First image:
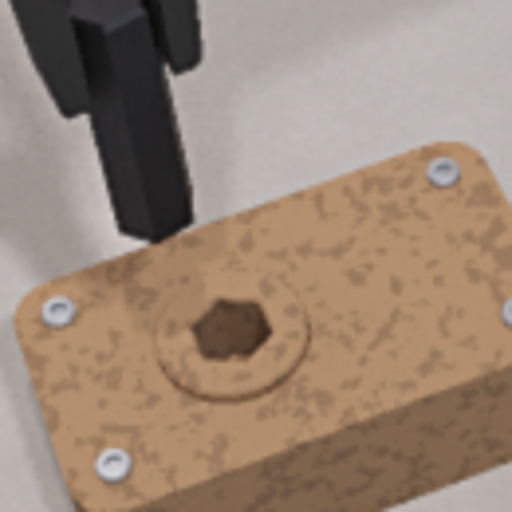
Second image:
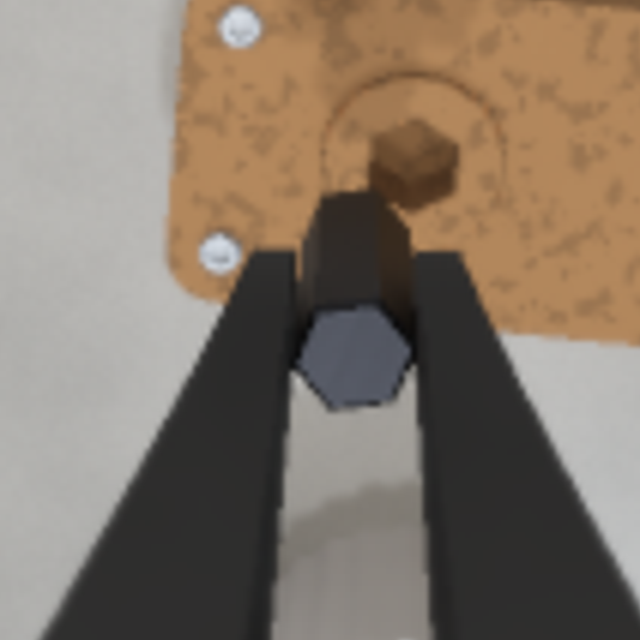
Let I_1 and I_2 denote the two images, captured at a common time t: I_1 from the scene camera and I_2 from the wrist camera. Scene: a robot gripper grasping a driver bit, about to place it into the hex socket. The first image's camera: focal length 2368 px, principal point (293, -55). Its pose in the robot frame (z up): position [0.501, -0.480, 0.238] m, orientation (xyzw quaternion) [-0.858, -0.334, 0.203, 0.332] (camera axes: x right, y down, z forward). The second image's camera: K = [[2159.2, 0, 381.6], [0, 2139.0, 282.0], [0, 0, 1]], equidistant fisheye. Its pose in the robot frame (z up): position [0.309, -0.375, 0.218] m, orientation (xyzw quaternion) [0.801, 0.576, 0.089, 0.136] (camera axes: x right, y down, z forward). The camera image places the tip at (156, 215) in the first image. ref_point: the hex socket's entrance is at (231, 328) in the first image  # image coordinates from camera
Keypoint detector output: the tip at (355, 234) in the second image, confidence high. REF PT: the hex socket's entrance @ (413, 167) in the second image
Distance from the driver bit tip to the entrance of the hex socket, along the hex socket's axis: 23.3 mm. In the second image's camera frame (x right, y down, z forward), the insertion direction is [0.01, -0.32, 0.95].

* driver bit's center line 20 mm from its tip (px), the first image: (125, 85)
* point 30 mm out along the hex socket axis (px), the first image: (190, 159)
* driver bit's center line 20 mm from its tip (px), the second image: (354, 305)
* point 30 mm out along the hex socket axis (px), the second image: (413, 265)
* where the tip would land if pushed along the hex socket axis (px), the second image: (362, 162)
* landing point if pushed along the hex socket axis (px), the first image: (190, 344)
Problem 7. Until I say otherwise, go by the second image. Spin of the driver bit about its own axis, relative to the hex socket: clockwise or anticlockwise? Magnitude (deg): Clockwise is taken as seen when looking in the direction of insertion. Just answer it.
16° clockwise
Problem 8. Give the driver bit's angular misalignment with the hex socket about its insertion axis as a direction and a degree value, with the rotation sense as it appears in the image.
clockwise 16 deg
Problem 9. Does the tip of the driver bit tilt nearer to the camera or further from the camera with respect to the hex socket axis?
further
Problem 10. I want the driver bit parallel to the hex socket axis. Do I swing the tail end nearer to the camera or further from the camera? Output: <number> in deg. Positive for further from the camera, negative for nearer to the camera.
2
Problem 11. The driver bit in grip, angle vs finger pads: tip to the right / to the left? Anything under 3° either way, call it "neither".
neither
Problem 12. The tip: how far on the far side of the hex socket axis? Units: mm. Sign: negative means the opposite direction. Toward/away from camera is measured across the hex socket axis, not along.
-0.3
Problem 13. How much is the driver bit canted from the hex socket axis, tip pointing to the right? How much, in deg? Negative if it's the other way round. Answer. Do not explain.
-1
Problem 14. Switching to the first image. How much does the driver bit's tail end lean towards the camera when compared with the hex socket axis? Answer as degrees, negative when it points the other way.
-2
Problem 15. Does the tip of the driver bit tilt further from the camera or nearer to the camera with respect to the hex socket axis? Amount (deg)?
2° nearer
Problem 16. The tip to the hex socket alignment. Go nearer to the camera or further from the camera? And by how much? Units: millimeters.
0.6 mm further
